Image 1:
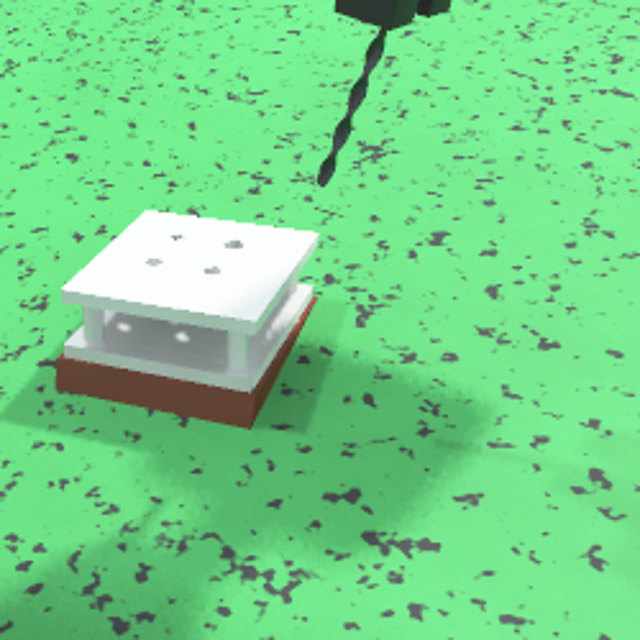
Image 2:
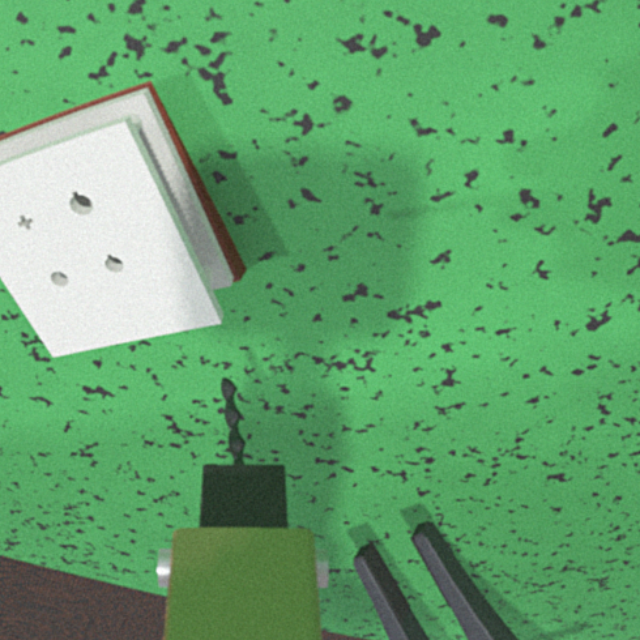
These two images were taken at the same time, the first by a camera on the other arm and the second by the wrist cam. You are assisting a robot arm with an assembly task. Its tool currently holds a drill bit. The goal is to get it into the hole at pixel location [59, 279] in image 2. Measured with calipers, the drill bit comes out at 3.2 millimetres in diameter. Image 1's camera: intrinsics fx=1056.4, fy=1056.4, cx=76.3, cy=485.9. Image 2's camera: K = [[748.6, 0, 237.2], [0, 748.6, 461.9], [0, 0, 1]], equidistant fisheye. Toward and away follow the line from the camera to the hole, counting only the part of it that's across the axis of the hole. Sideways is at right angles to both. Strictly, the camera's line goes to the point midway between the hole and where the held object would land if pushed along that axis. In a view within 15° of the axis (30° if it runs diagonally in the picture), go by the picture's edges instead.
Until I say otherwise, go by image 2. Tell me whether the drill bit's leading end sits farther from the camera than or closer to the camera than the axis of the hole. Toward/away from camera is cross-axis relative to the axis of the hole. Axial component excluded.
Closer
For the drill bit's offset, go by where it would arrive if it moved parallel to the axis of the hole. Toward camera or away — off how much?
16.8 mm toward the camera.
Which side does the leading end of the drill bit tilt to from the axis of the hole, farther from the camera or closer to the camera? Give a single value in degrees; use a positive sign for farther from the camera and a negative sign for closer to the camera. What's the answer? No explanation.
12
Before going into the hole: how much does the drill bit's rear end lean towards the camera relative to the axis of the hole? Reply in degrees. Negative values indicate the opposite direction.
12
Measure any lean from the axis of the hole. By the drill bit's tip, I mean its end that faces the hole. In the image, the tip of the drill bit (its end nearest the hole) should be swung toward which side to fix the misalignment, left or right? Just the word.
right
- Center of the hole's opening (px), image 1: (153,262)
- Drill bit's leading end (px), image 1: (320,184)
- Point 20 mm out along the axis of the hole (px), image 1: (154,182)
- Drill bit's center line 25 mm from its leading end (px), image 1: (370,63)
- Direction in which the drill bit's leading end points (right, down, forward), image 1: [-0.23, 0.74, 0.63]
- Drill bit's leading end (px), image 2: (228,381)
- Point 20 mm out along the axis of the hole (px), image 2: (30,334)
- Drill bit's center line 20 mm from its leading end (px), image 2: (238,450)
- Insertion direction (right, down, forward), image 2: [0.15, -0.77, 0.62]
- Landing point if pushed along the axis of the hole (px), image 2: (249,291)
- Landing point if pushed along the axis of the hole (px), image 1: (308,314)
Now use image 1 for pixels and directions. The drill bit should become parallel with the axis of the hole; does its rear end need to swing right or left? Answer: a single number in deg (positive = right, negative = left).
-16
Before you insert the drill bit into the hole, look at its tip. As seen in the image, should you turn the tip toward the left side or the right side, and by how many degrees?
The right side, 16 degrees
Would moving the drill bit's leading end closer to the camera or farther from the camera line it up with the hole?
Farther
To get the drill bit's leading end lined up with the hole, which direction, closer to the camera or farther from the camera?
Farther
